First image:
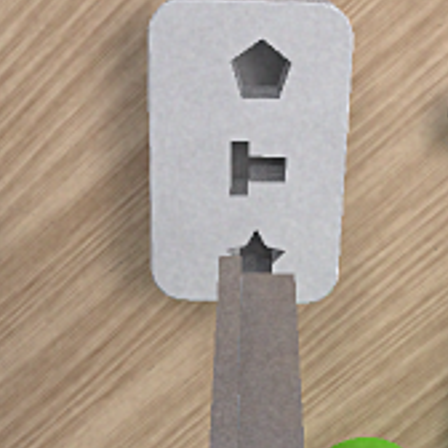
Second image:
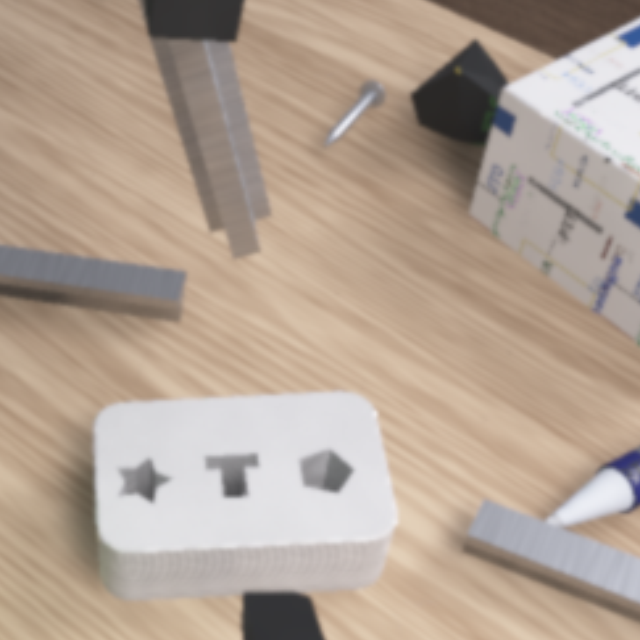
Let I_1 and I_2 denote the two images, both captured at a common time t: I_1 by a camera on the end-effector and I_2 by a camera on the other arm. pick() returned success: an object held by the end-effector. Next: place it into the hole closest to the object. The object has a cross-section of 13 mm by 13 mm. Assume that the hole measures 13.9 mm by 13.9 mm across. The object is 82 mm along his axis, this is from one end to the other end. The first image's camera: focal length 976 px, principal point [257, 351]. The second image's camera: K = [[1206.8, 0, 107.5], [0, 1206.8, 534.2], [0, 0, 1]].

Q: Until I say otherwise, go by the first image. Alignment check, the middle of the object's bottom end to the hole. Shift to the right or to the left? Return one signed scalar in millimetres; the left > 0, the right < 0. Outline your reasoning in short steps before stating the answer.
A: Leading end at [257, 286], hole at [258, 169]
Gap along the axis ≈ 80.7 mm
Pushed straight in, it lands at [257, 178]
Its miss has a component of 0.7 px to the left
Scale that way ≈ 3.99 px/mm
Offset = 0.7 / 3.99 = 0.2 mm
Answer: -0.2
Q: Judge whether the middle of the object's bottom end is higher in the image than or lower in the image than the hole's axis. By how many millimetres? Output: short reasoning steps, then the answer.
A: Leading end at [257, 286], hole at [258, 169]
Gap along the axis ≈ 80.7 mm
Pushed straight in, it lands at [257, 178]
Its miss has a component of 8.7 px toward the bottom of the picture
Scale that way ≈ 3.95 px/mm
Offset = 8.7 / 3.95 = 2.2 mm
Answer: lower, 2.2 mm
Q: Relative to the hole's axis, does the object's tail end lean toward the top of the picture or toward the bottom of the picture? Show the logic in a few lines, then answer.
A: Leading end at [257, 286]
30 mm back along its center line: [257, 400]
If it were straight, that would be at [257, 355]
The difference has a component of 47.6 px toward the bottom of the picture
At about 6.09 px/mm, that's 47.6 / 6.09 = 7.8 mm
Its tail end leans asin(7.8 / 30) = 15° that way, so its leading end points toward the top of the picture
Answer: down
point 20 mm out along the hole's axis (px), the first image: [258, 189]
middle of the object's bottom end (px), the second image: [242, 233]
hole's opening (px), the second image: [233, 475]
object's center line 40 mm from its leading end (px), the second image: [196, 68]
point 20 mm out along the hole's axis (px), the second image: [237, 425]
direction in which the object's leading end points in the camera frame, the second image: [0.29, 0.53, 0.80]
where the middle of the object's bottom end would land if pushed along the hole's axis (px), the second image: [224, 475]
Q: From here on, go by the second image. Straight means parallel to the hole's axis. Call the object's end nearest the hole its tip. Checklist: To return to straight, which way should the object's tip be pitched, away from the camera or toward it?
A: The tip should be pitched 3° toward the camera.
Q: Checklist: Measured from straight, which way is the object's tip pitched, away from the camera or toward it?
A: The tip is pitched 3° away from the camera.
